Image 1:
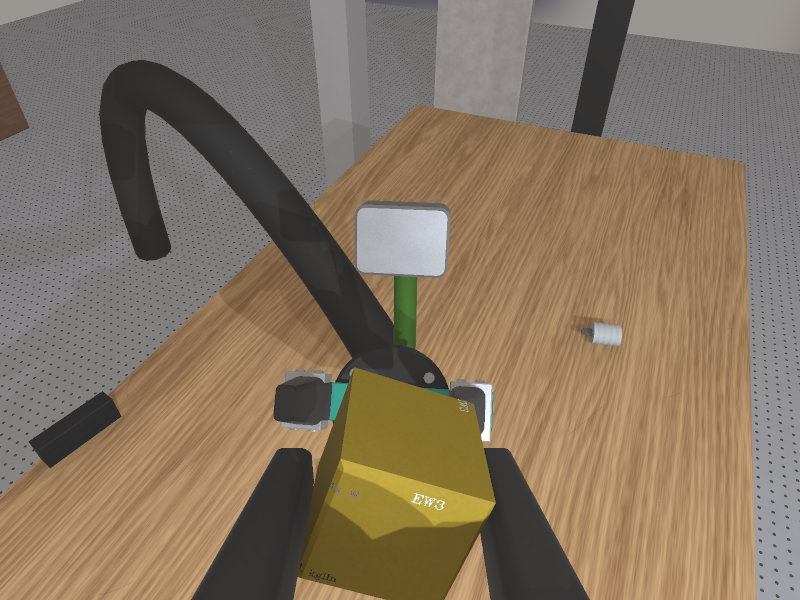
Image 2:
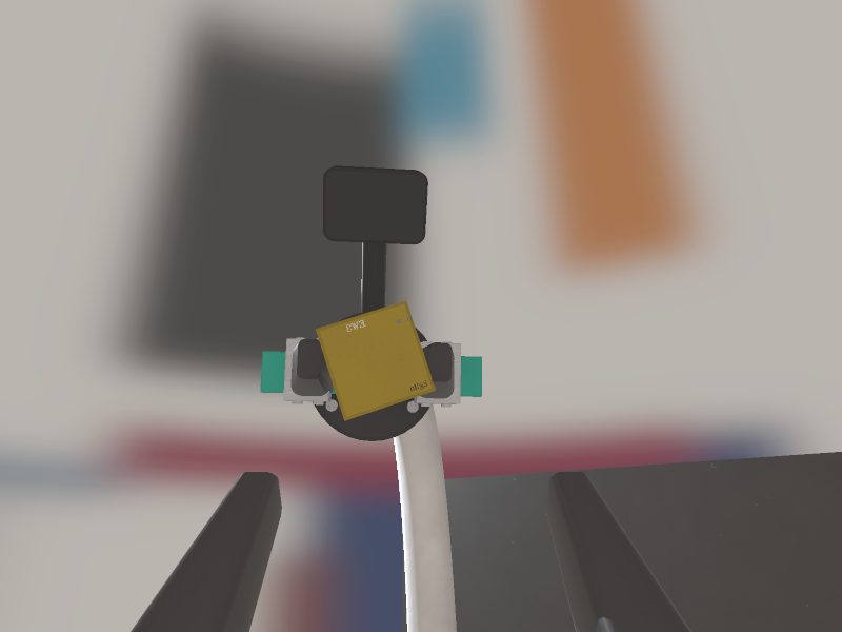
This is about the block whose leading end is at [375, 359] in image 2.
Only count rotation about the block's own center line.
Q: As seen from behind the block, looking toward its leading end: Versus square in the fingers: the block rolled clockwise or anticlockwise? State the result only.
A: Clockwise

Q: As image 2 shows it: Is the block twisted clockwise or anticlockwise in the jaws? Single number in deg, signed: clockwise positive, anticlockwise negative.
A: -20

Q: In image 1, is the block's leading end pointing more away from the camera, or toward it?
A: Away

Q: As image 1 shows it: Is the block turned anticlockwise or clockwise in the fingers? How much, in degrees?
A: 20° clockwise
